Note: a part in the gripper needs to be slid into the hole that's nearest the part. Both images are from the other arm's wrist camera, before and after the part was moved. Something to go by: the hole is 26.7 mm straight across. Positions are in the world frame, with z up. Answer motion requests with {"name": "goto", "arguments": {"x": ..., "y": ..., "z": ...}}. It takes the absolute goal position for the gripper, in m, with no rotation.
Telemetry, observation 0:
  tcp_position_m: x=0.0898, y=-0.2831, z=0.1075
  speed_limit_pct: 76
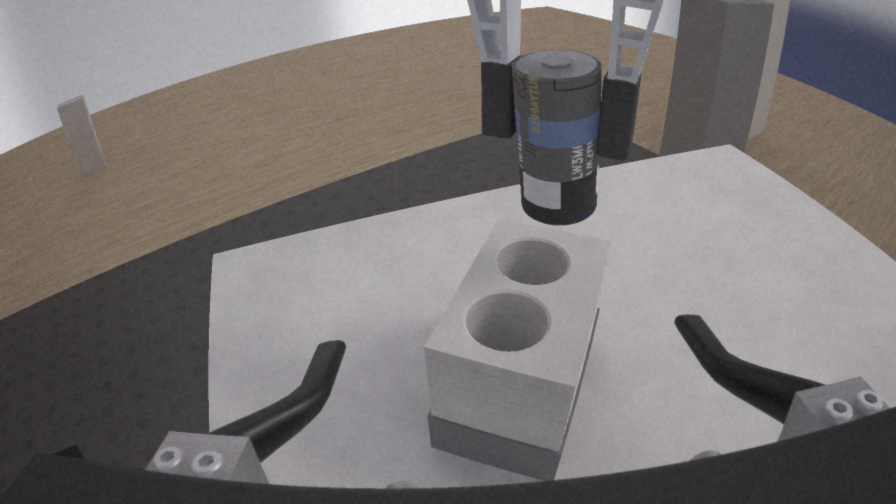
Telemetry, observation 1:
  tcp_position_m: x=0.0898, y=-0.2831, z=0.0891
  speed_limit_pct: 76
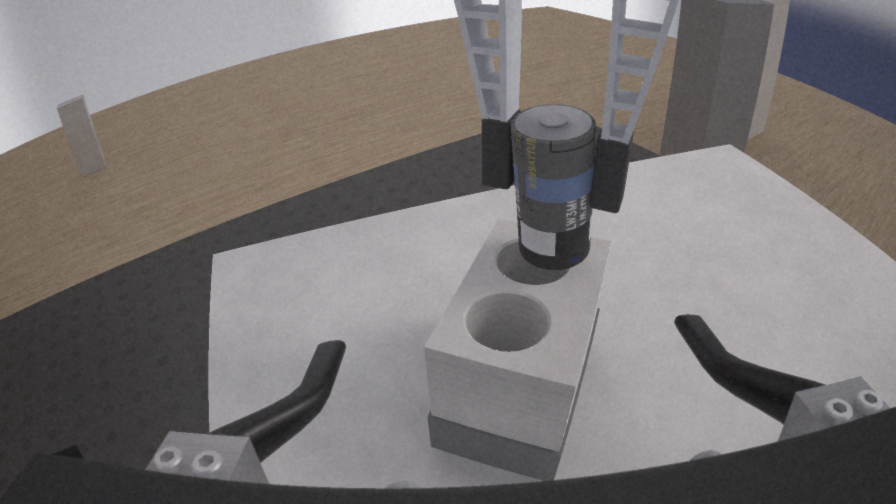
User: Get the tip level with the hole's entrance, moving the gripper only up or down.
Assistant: {"name": "goto", "arguments": {"x": 0.0898, "y": -0.2831, "z": 0.0830}}
